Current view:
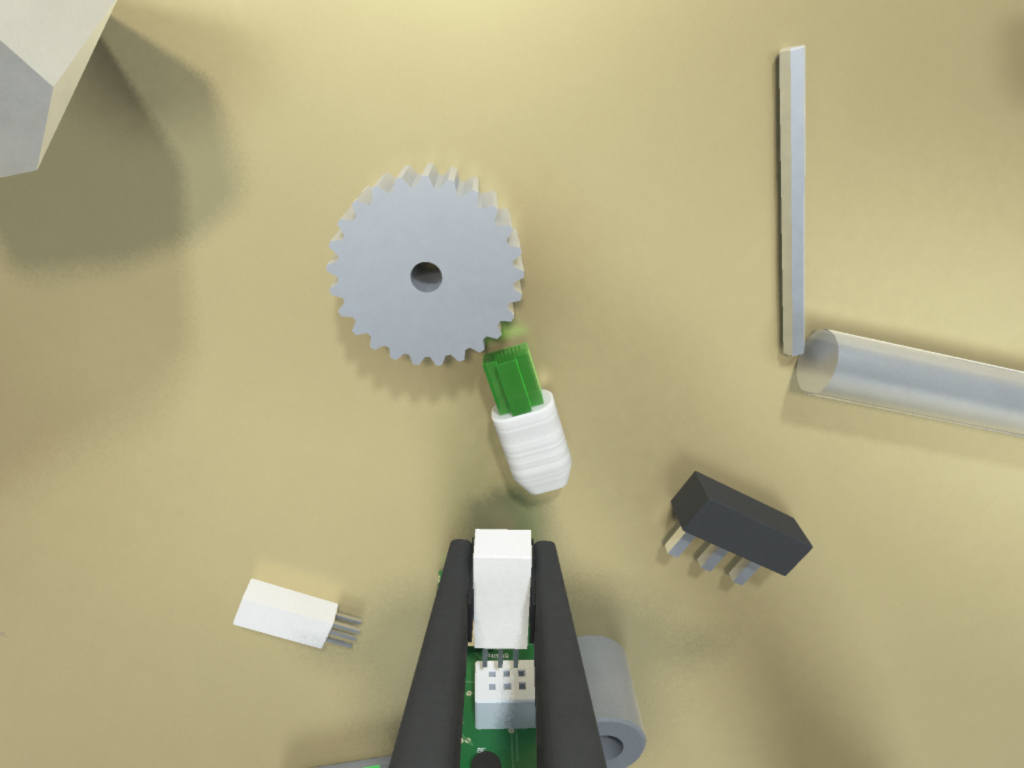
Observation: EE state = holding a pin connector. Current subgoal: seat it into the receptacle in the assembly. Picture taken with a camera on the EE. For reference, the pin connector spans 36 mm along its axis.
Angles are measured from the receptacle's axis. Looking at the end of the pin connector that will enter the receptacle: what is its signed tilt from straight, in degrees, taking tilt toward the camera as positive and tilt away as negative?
-3°
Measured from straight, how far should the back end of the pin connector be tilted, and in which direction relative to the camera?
3°, away from the camera
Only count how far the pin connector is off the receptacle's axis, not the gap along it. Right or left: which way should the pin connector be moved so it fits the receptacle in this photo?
right
